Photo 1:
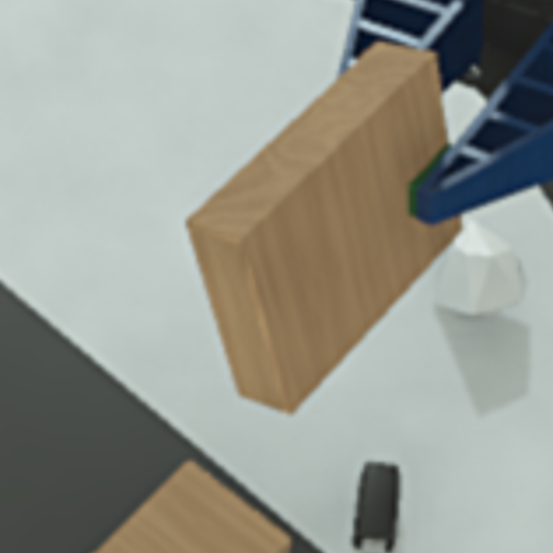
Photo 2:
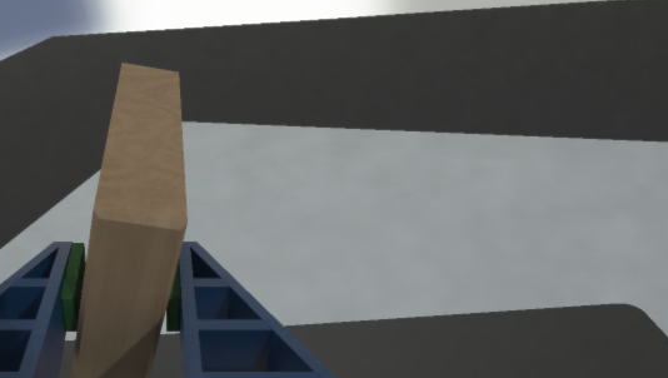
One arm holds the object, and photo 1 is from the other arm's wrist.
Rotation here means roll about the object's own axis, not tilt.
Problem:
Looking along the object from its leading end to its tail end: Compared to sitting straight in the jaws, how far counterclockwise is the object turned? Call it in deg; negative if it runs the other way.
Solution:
10
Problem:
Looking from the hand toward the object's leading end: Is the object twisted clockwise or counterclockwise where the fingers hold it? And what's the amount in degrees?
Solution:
Clockwise, 10°
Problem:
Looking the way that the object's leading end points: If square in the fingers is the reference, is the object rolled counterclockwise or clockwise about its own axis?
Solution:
Clockwise
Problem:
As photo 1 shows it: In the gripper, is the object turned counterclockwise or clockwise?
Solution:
Counterclockwise
